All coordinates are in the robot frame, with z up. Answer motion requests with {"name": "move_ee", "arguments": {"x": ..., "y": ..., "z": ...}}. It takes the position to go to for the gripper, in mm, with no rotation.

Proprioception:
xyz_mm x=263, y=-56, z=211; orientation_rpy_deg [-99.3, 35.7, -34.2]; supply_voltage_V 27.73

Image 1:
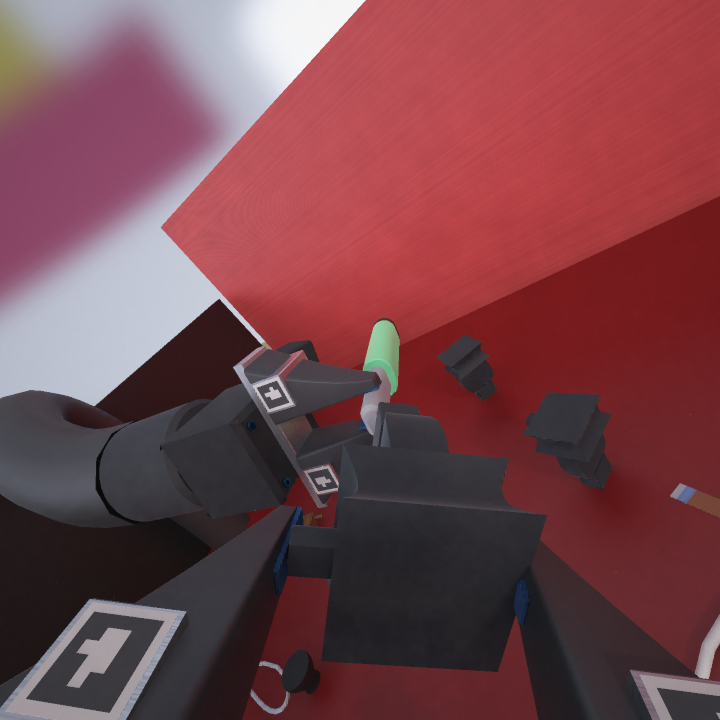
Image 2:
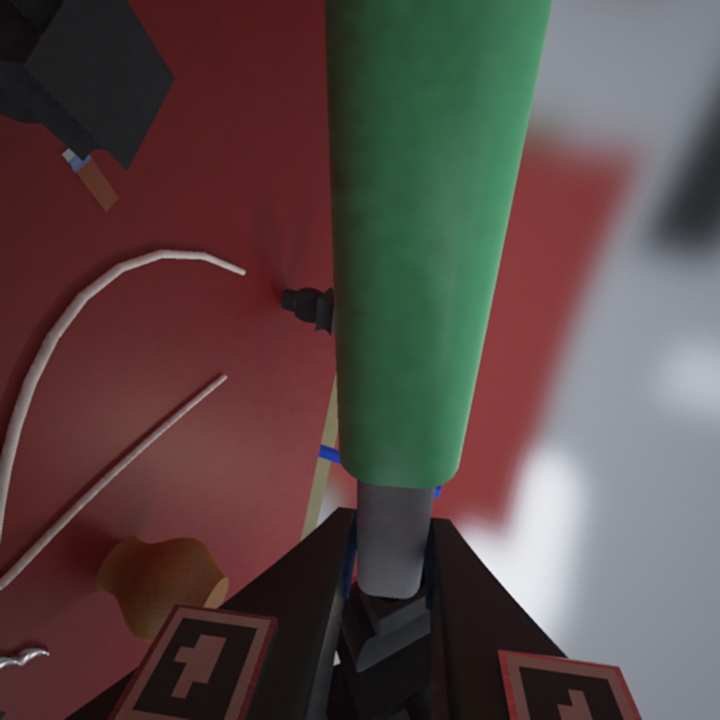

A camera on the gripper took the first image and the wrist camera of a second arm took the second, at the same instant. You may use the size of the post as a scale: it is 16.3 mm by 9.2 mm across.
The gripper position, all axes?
x=263, y=-56, z=211
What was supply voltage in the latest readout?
27.73 V
